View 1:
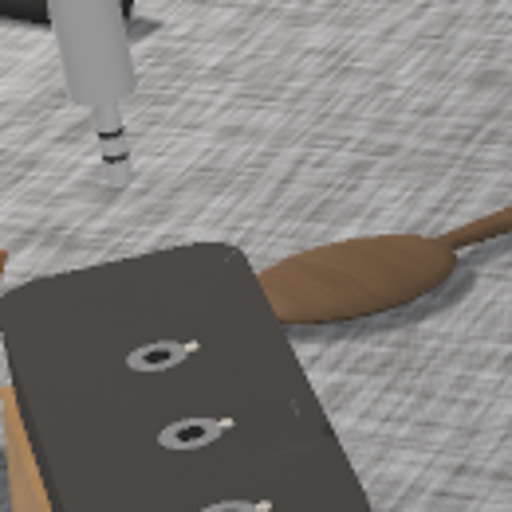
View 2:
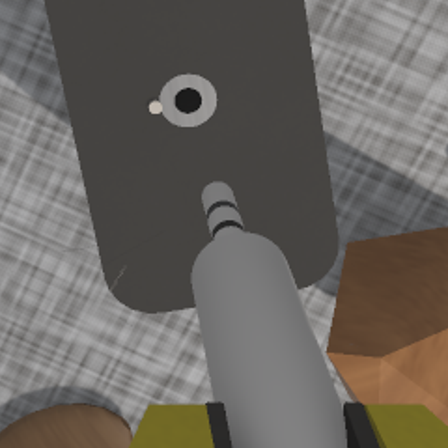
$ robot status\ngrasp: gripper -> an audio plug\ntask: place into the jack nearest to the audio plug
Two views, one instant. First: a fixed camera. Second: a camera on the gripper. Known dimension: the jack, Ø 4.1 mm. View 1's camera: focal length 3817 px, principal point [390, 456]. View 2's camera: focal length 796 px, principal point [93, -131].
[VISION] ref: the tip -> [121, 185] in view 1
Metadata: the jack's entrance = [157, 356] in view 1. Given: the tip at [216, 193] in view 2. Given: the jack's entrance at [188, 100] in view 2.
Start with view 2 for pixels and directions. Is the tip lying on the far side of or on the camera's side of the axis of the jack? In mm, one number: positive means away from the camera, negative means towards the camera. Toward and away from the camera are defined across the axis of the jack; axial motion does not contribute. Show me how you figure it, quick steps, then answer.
View 2: tip at [216, 193], jack at [188, 100]
View 1: tip at [121, 185], jack at [157, 356]
Let g be the gap along the axis, d the offset away from view 2's camera, and s the offset to the right in view 2
s ≈ 0.7 mm
In view 2 it looks 10.4 mm out along the axis: 0.48 g + 0.87 d - 0.01 s = 10.4
In view 1 it looks 23.4 mm out along the axis: 0.9 g + 0.42 d - 0.06 s = 23.4
Solving: g = 27.6 mm, d = -3.2 mm
Answer: -3.2

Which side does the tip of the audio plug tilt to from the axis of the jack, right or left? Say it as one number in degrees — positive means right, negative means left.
-1

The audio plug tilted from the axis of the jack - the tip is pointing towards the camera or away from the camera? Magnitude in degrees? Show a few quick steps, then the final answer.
Tip at [216, 193]
30 mm back along its center line: [280, 419]
If it were straight, that would be at [278, 435]
The difference has a component of 14.5 px towards the camera
At about 11.04 px/mm, that's 14.5 / 11.04 = 1.3 mm
Its back end leans asin(1.3 / 30) = 2° that way, so its tip points away from the camera
Answer: away, 2 degrees
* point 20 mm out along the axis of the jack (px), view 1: [131, 225]
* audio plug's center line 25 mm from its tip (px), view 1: [86, 15]
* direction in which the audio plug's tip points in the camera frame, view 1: [0.15, 0.85, 0.50]
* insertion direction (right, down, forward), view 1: [0.15, 0.87, 0.46]
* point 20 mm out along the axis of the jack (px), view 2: [207, 181]
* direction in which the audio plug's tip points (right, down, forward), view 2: [-0.01, -0.16, 0.99]
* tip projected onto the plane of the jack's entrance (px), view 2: [187, 79]
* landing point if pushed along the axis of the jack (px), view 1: [158, 367]
